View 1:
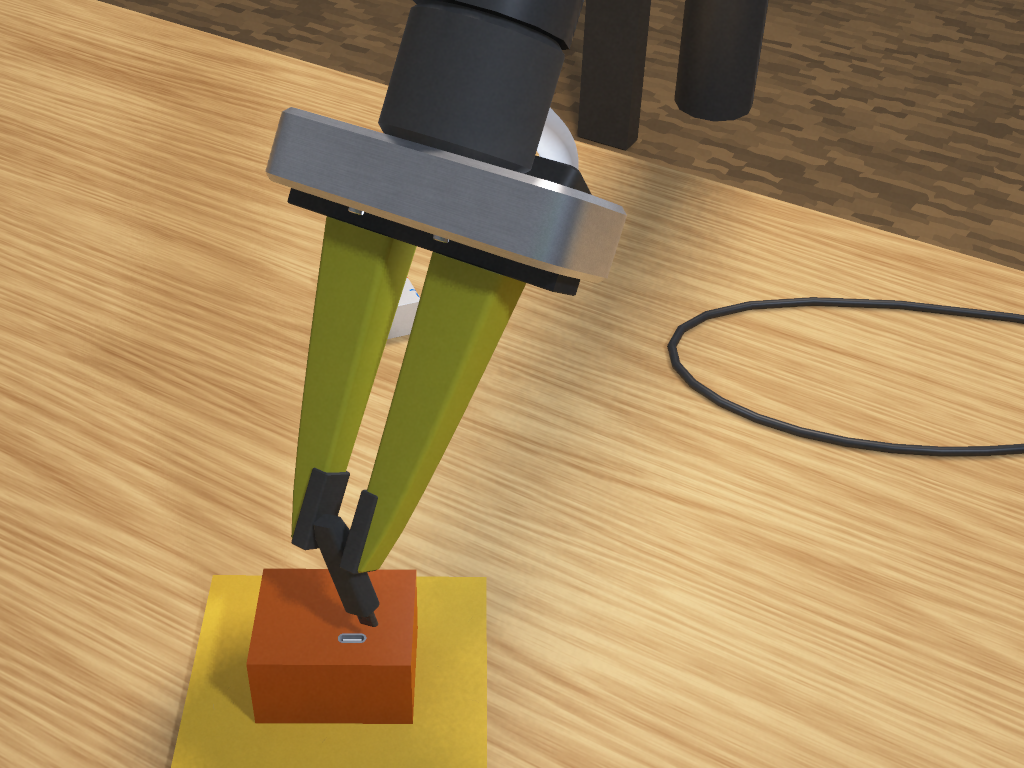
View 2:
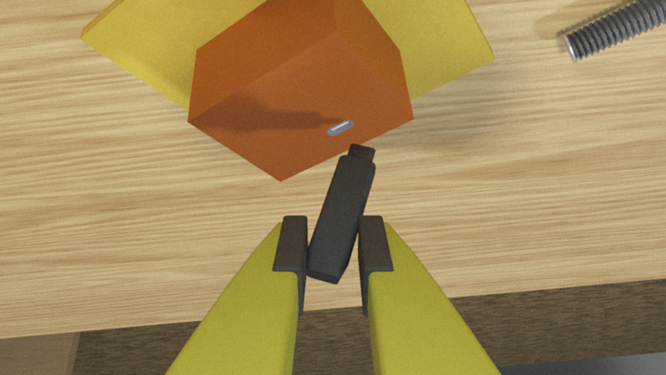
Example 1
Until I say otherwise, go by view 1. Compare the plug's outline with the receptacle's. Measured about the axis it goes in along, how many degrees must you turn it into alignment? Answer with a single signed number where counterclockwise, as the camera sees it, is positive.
+35 degrees
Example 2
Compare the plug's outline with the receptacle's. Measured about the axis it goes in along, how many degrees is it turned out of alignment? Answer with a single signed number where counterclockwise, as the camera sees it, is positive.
-35 degrees
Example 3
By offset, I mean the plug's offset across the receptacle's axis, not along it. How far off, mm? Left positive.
-6.4 mm
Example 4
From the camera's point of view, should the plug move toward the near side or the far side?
Toward the far side.
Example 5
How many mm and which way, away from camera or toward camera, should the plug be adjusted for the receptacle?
2.8 mm away from the camera.
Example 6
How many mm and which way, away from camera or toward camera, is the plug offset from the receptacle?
2.8 mm toward the camera.
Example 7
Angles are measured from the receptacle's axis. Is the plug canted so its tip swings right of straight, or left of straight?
Right
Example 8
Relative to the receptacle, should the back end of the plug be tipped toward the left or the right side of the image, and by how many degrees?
Toward the right side, 15 degrees
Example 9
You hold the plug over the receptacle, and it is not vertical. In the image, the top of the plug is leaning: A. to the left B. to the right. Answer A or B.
A
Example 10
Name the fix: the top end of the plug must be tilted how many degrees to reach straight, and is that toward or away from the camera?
13 degrees toward the camera
